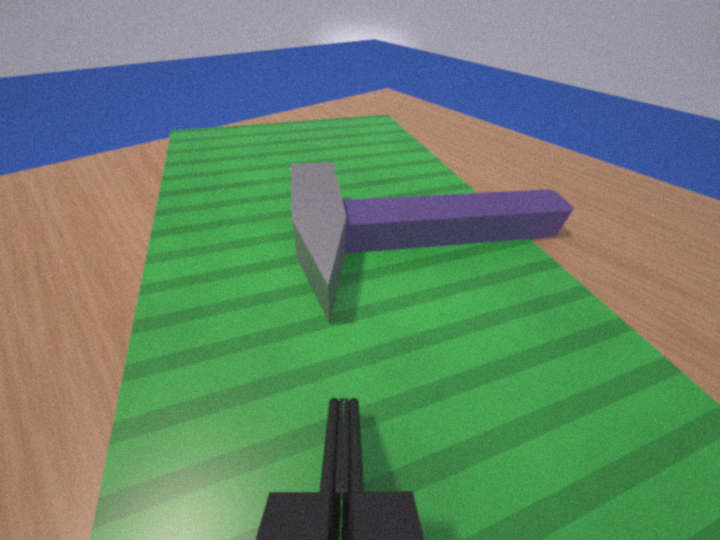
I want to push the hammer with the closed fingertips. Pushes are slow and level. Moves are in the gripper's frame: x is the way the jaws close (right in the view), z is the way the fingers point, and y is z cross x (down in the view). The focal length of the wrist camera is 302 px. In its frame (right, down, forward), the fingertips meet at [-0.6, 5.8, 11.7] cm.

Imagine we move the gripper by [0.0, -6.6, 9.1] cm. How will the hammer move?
It slides along with almost no turn.

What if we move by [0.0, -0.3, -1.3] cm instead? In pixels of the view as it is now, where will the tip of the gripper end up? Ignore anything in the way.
[343, 439]

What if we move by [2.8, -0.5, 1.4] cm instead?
[409, 390]
